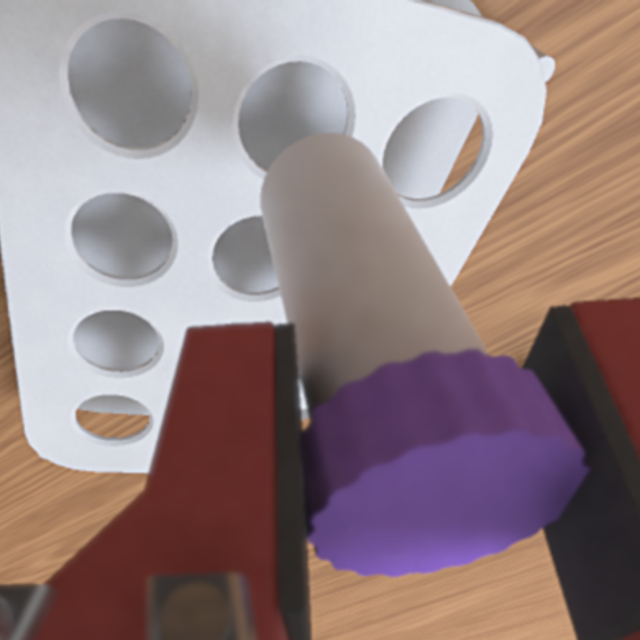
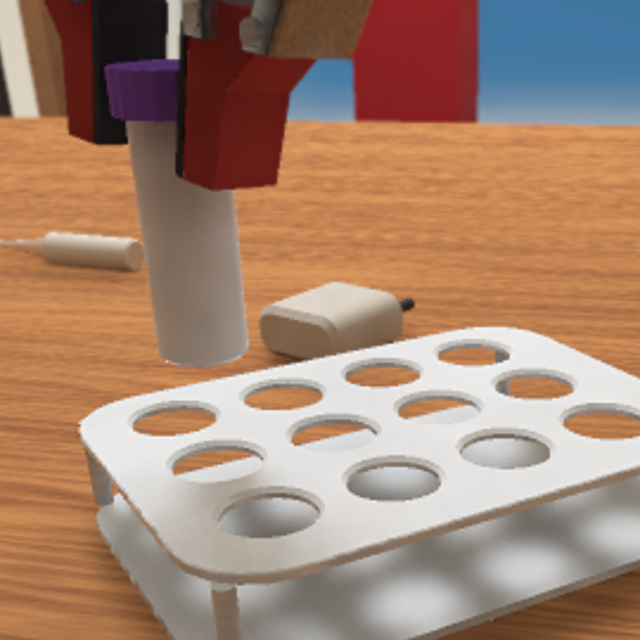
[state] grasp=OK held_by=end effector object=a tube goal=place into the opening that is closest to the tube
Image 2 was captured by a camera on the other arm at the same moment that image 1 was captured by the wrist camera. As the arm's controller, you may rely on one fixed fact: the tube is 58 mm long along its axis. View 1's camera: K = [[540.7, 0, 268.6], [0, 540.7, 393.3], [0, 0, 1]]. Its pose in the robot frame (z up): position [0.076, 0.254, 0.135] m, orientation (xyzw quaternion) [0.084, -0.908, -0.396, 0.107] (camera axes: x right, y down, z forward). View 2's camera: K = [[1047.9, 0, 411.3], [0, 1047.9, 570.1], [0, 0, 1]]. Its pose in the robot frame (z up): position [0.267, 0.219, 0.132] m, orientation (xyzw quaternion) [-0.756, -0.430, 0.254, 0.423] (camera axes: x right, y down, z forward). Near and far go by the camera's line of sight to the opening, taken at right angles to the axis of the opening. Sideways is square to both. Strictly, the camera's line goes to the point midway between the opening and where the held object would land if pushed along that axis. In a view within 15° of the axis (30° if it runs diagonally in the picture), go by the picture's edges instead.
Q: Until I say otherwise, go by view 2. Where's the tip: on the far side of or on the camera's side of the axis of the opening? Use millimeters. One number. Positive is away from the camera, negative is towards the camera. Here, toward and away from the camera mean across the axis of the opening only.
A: 0.1

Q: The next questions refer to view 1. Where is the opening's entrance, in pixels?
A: [294, 126]

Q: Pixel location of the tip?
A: [320, 193]

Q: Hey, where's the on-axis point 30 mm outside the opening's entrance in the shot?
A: [325, 204]

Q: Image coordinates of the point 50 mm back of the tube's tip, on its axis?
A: [416, 441]

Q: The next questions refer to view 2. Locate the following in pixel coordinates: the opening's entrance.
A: [217, 459]

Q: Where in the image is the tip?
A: [204, 353]

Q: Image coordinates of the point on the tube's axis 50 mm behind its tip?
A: [175, 111]

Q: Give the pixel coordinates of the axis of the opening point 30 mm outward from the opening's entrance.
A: [201, 336]

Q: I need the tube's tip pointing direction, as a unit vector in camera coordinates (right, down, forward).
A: [0.02, 0.86, 0.51]

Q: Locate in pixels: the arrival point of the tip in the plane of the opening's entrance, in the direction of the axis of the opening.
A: [217, 459]

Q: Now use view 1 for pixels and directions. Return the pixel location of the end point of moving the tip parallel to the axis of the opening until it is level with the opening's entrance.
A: [294, 127]
